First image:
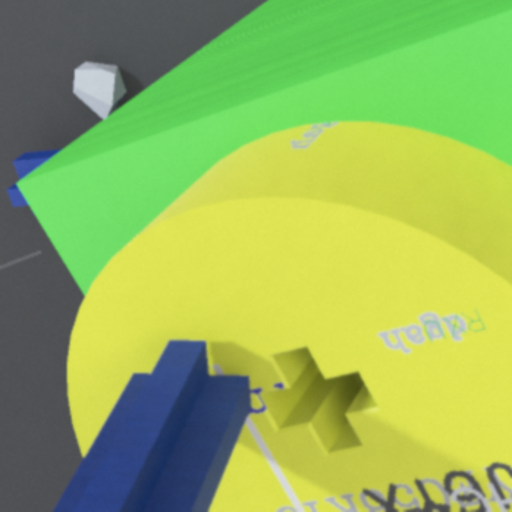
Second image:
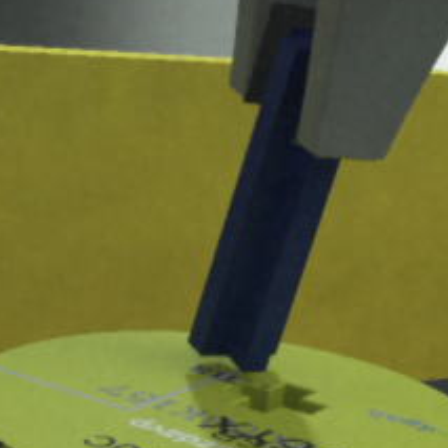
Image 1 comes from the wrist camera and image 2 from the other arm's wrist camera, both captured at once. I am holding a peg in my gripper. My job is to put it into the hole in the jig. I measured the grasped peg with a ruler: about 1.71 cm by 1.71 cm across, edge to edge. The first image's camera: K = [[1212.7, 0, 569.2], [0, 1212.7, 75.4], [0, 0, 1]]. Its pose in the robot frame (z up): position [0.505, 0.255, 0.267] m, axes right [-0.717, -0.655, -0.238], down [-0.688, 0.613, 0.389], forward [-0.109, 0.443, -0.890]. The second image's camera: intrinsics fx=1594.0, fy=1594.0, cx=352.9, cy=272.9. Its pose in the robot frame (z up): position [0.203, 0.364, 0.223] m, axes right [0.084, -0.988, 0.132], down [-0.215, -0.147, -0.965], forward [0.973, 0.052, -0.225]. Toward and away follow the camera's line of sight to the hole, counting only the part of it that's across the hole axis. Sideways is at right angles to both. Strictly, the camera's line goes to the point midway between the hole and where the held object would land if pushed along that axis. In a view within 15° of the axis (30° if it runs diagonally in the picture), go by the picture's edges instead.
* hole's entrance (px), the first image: (316, 402)
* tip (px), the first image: (193, 387)
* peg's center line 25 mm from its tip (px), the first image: (136, 503)
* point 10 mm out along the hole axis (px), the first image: (286, 447)
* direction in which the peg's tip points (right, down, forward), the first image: [0.00, -0.36, 0.93]
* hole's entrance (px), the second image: (275, 397)
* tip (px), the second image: (231, 349)
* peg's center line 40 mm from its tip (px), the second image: (292, 159)
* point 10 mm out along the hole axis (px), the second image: (281, 344)
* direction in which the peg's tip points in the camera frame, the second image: [-0.31, 0.88, 0.37]
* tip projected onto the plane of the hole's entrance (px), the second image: (229, 366)
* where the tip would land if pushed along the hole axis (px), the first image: (204, 374)
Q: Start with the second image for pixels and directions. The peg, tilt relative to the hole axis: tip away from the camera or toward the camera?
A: away
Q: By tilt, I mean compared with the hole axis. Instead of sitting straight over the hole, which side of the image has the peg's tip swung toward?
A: Left
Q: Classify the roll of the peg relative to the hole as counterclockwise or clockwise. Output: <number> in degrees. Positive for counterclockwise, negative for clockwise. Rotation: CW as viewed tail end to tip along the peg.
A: -25
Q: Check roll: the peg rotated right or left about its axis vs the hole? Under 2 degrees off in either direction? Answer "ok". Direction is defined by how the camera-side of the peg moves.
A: left
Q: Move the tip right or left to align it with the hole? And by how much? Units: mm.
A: right, 9.1 mm
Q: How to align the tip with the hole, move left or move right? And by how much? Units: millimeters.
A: right, 9.1 mm
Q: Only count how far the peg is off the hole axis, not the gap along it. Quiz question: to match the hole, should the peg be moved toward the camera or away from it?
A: Toward it
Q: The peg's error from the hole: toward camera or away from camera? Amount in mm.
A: Away from camera, 15.7 mm.
